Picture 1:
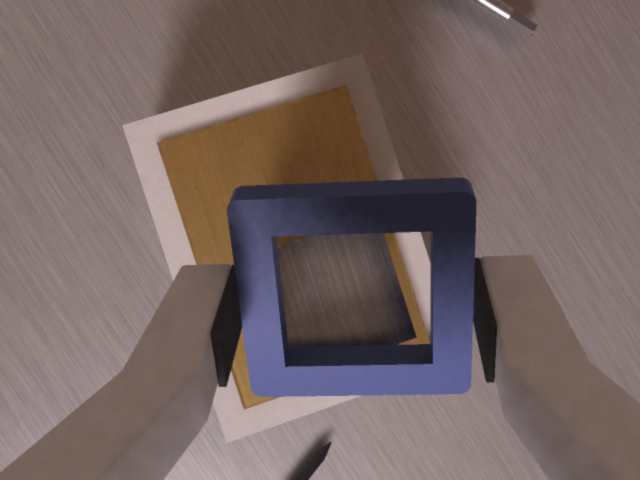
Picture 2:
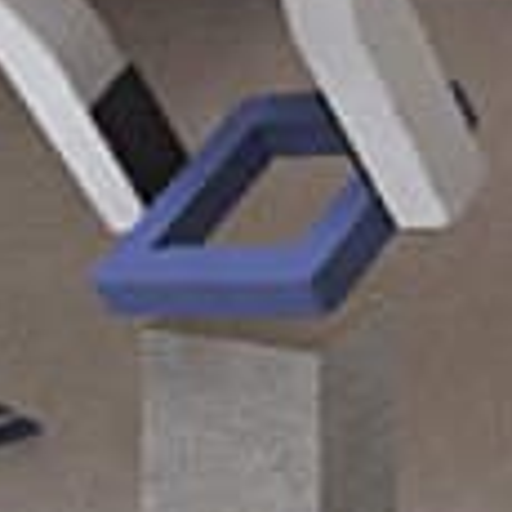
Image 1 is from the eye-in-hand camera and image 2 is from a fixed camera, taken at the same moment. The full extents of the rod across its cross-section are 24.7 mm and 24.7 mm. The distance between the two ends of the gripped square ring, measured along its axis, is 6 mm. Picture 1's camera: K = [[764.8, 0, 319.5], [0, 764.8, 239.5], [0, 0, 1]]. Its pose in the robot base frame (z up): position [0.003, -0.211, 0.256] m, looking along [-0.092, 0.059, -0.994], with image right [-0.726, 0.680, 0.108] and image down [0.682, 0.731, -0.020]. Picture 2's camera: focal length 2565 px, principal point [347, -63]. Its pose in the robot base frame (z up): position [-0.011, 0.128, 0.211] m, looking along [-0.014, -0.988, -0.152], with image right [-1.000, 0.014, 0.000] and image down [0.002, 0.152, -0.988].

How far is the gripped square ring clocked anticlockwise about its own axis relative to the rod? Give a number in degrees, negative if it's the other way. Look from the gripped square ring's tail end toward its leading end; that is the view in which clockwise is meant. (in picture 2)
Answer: -14
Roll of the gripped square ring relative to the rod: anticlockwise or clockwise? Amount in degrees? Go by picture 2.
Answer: clockwise, 14°
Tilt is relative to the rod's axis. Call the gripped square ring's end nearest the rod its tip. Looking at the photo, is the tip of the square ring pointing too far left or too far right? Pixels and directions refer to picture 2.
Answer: It's pointing too far right.
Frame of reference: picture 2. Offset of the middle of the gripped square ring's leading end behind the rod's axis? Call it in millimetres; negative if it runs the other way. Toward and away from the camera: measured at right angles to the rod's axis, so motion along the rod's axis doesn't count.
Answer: 1
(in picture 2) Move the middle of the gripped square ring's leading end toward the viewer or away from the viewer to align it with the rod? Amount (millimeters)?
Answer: toward, 1 mm
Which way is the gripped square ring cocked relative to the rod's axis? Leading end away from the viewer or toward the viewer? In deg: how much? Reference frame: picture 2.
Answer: away, 16°
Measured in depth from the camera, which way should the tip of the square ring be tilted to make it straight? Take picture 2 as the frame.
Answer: Toward the camera
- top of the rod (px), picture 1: [336, 296]
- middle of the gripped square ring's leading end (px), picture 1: [355, 284]
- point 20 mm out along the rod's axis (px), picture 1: [352, 303]
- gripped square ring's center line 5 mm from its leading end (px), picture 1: [355, 299]
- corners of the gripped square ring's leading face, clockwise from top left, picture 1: [231, 185], [472, 176], [466, 373], [256, 376]
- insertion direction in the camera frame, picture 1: [-0.11, 0.02, 0.99]
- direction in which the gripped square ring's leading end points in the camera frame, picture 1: [0.06, -0.46, 0.88]
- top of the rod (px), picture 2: [271, 313]
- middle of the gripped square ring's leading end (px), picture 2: [295, 217]
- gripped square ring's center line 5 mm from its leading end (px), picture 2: [278, 187]
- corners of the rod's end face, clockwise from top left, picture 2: [141, 328], [229, 278], [396, 299], [317, 353]
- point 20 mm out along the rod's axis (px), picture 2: [270, 163]
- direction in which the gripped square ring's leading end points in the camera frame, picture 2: [0.44, 0.81, 0.38]
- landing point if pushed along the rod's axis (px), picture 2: [295, 311]
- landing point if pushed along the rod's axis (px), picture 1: [345, 281]
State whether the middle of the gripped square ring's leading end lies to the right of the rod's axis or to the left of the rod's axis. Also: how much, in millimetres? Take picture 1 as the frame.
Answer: right, 2 mm
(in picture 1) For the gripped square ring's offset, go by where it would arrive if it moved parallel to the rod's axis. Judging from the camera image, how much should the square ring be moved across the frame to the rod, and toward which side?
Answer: 2 mm toward the left
